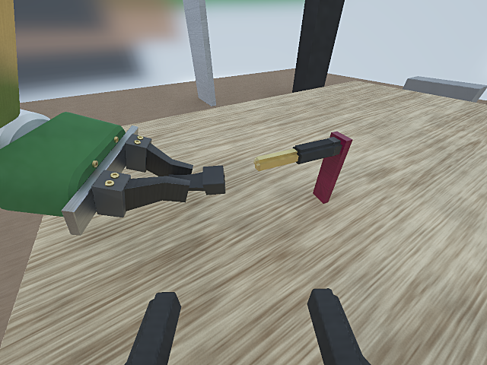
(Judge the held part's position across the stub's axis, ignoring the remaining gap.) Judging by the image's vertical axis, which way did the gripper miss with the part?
Down
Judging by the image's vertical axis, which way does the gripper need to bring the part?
Up
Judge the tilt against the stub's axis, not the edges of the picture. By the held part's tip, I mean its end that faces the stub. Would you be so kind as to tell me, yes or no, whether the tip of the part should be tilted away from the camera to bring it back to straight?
Yes
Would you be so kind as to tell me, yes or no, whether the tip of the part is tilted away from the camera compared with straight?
No
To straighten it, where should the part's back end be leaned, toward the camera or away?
It should be leaned toward the camera.
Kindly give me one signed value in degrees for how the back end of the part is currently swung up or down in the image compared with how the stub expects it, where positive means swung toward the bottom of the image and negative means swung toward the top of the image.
-9°
